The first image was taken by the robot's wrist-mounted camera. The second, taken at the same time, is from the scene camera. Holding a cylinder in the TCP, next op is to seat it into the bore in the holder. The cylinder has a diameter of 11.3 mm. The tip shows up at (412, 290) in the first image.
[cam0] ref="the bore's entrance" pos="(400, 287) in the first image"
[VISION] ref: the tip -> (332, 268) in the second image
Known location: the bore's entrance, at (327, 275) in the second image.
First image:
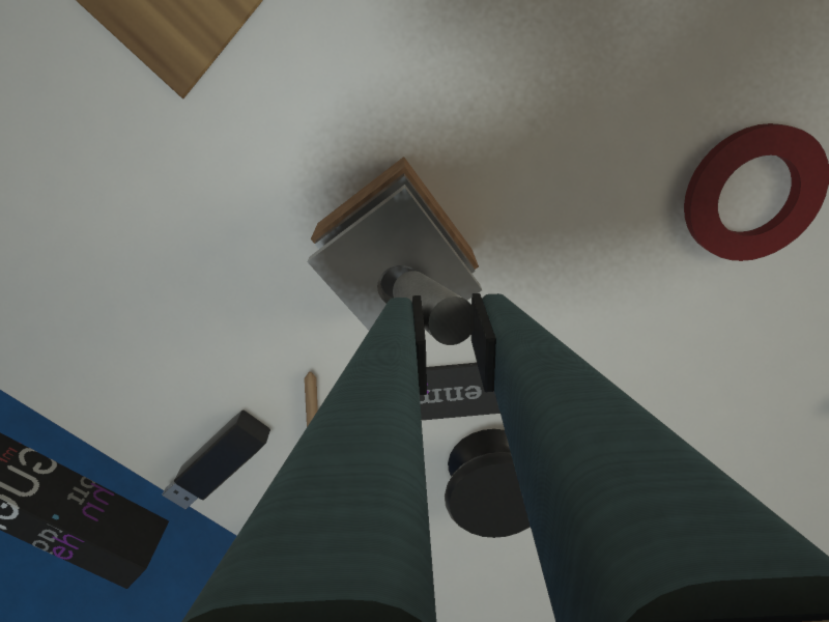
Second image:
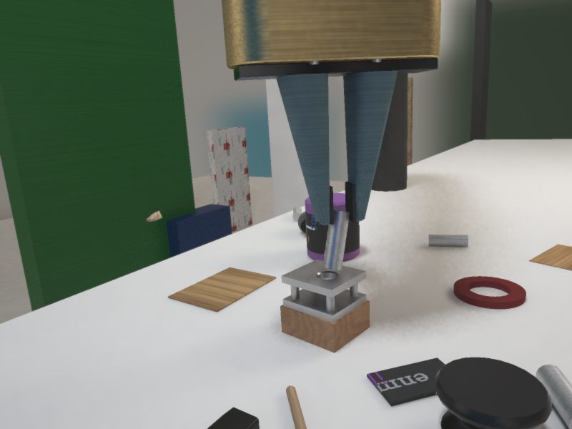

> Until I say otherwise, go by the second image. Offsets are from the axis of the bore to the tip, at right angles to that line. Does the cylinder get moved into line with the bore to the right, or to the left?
left

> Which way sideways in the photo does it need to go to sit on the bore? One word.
left

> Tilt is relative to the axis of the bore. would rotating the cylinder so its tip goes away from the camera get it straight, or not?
yes

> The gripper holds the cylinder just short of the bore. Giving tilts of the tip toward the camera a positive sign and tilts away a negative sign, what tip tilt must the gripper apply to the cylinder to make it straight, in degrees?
-15.0°

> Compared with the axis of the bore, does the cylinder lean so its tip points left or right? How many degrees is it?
left, 10.0°

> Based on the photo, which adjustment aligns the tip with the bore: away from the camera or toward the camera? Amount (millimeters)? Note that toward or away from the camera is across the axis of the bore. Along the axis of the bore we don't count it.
toward, 1 mm

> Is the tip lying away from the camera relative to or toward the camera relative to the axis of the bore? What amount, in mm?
away, 1 mm
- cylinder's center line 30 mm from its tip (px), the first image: (446, 316)
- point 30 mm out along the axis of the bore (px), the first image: (402, 336)
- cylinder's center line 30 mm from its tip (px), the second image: (339, 218)
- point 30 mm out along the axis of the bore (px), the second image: (325, 226)
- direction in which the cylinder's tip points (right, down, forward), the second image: [-0.14, 0.99, -0.01]
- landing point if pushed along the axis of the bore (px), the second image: (332, 274)
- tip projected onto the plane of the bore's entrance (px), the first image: (411, 285)
